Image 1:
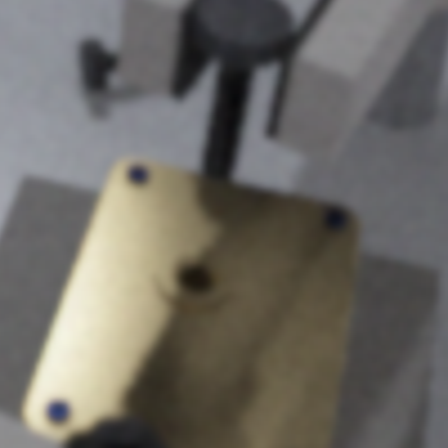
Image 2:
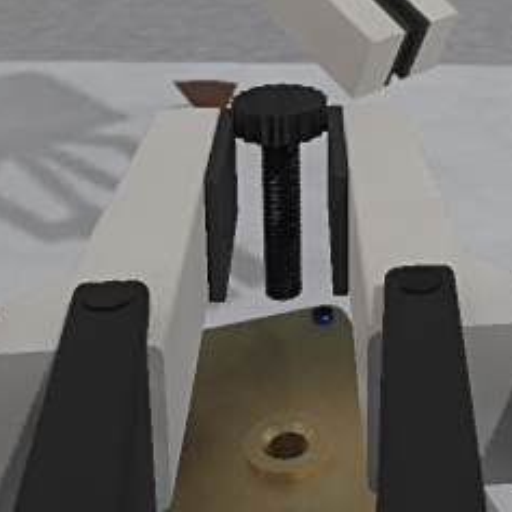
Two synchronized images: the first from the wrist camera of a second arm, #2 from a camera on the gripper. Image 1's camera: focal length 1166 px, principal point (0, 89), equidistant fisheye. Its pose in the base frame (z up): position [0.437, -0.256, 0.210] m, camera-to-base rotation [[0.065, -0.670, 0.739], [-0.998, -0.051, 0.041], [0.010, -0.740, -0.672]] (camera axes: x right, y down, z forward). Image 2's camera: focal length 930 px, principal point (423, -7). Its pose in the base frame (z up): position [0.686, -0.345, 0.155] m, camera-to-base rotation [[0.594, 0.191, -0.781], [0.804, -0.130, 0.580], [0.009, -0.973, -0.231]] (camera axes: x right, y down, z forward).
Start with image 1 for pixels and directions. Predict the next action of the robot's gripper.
It's lined up and straight, so push it straight in.
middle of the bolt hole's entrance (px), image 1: (196, 274)
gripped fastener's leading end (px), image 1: (217, 169)
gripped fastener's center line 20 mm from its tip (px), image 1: (235, 76)
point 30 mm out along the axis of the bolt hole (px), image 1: (220, 156)
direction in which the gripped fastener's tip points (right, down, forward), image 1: [-0.01, 0.74, 0.67]
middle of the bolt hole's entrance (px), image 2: (287, 440)
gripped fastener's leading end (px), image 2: (283, 291)
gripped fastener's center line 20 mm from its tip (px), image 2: (281, 173)
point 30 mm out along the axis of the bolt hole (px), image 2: (282, 275)
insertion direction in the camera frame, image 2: [-0.01, 0.97, 0.23]
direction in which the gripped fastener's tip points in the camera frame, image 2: [-0.02, 0.97, 0.23]
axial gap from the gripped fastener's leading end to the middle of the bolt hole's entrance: 27.0 mm
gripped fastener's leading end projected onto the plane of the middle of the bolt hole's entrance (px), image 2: (287, 439)
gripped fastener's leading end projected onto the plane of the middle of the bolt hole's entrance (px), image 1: (195, 274)
